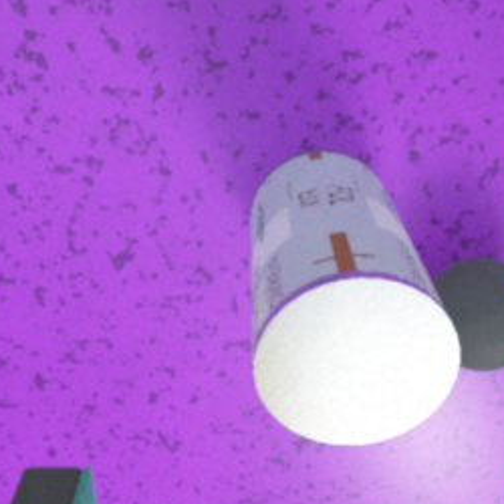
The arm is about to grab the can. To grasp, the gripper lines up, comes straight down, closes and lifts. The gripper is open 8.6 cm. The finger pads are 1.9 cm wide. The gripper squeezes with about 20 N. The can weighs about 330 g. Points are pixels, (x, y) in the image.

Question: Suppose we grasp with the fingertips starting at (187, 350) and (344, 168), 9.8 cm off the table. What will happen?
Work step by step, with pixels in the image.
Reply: Way in: clear.
The fingers overlap it by 2.4 cm from their tips.
They meet a corner or a slope.
That's too steep for friction to hold.
Answer: It slips out as the fingers close.
